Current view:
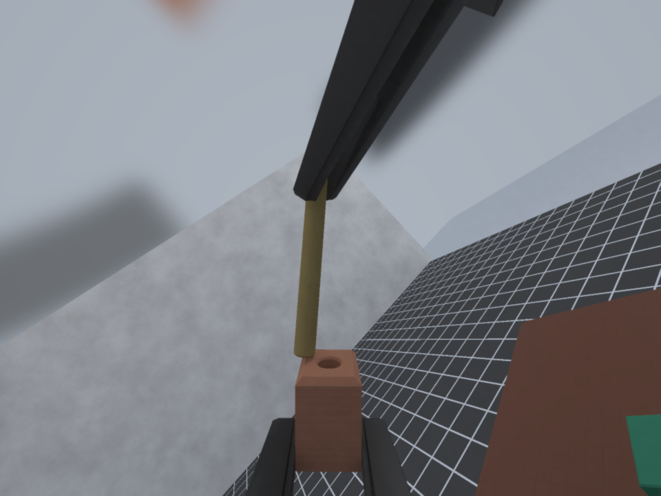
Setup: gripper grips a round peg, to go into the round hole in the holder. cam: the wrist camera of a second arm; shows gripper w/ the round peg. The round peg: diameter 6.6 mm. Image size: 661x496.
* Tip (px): (304, 355)
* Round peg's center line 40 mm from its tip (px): (313, 226)
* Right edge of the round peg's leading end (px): (313, 355)
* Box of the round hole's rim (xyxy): [317, 357, 340, 367]
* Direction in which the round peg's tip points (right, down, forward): [-0.07, 0.99, -0.10]
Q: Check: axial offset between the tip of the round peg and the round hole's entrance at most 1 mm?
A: Yes
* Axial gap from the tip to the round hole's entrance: 0.6 mm
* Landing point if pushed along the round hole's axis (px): (304, 357)
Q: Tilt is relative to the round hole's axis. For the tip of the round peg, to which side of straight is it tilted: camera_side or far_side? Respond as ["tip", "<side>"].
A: ["tip", "camera_side"]
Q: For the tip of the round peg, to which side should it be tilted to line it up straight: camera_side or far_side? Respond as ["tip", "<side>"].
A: ["tip", "far_side"]
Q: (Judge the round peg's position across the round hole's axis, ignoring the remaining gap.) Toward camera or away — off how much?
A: 3.8 mm away from the camera.
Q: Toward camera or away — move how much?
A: 3.8 mm toward the camera.
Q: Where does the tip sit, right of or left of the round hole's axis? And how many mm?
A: Left, 7.4 mm
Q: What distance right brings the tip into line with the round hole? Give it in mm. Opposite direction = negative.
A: 7.4
